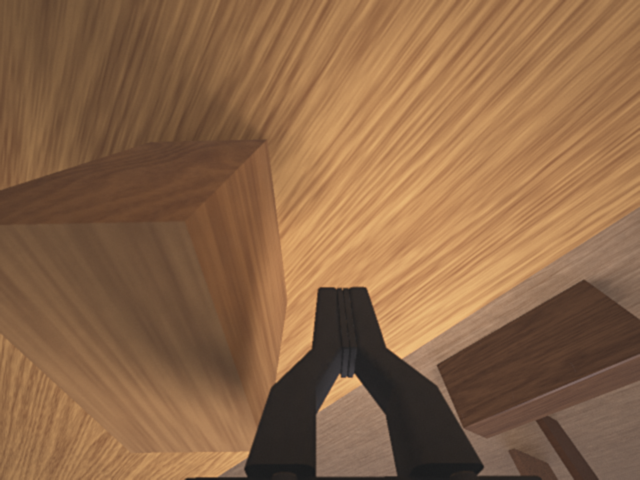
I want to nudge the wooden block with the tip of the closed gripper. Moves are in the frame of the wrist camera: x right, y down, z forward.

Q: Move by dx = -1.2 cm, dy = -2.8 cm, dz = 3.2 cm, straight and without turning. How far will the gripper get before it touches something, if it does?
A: About 2.4 cm
